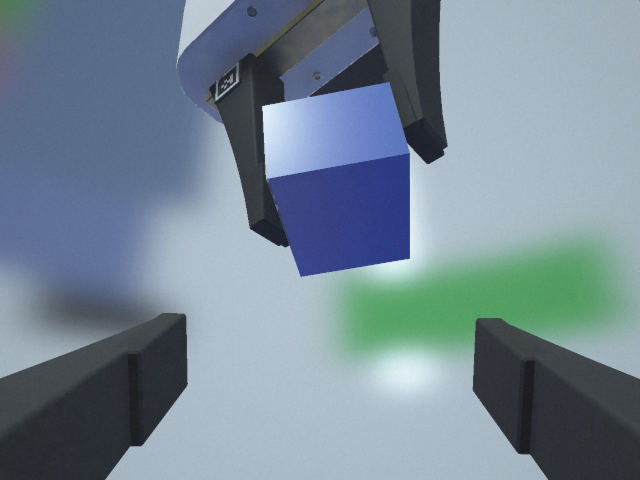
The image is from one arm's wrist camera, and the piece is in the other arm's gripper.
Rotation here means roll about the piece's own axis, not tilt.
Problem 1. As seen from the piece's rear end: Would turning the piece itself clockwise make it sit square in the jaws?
yes
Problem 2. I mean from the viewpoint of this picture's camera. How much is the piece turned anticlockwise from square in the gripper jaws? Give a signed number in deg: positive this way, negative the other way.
-31
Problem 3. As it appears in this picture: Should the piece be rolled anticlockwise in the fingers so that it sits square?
yes
